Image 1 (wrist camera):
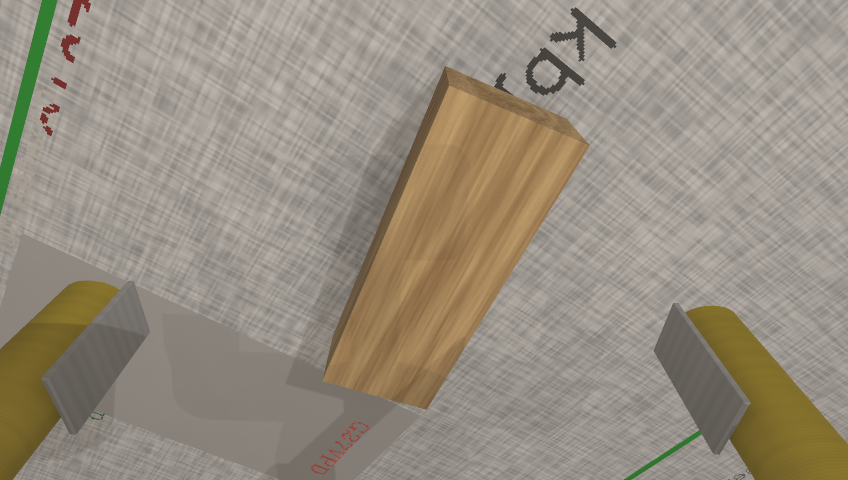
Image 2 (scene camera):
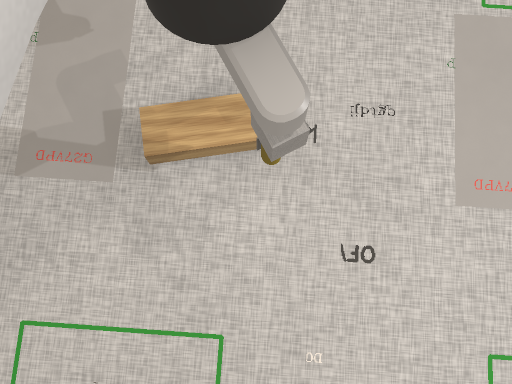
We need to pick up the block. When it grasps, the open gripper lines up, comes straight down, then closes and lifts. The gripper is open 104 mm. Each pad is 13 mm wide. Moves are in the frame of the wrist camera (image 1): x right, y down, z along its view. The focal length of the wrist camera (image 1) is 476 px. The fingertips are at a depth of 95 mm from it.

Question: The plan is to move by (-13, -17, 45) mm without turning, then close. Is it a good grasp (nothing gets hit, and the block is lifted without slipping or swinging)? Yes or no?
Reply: Yes

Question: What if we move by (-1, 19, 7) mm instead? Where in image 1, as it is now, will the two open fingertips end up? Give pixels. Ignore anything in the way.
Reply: (160, 392) and (641, 408)

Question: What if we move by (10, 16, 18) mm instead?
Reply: (231, 363) and (669, 379)

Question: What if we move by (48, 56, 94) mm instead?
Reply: (405, 415) and (665, 424)

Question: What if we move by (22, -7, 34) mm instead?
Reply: (301, 262) and (681, 278)

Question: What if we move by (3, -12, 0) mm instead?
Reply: (159, 245) and (678, 267)

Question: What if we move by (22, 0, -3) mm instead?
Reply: (246, 309) and (781, 330)

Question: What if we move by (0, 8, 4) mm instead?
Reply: (154, 344) and (653, 363)

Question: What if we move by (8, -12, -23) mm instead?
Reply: (102, 247) and (787, 276)
